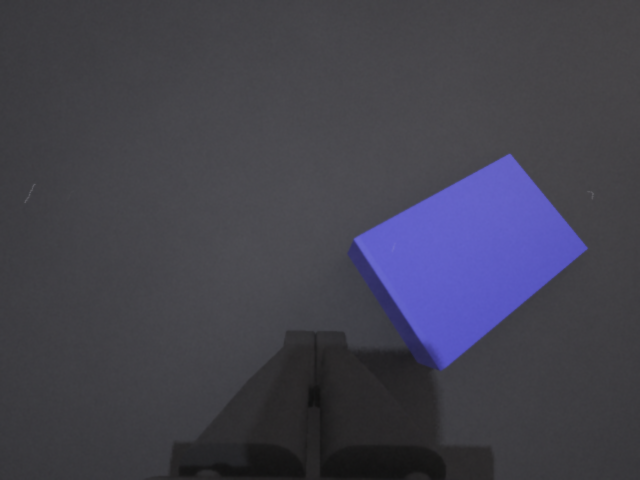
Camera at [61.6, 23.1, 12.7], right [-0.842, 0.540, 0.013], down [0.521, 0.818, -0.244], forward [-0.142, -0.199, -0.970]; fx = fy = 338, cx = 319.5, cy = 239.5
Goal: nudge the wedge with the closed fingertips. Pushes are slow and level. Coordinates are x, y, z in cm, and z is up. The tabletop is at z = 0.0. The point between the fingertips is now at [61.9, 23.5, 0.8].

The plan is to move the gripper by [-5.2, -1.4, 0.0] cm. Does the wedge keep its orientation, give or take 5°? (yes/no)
no

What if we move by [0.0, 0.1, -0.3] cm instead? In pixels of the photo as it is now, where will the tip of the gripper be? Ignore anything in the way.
[317, 343]

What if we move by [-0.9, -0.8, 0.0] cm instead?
[324, 305]

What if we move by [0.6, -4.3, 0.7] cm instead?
[233, 238]
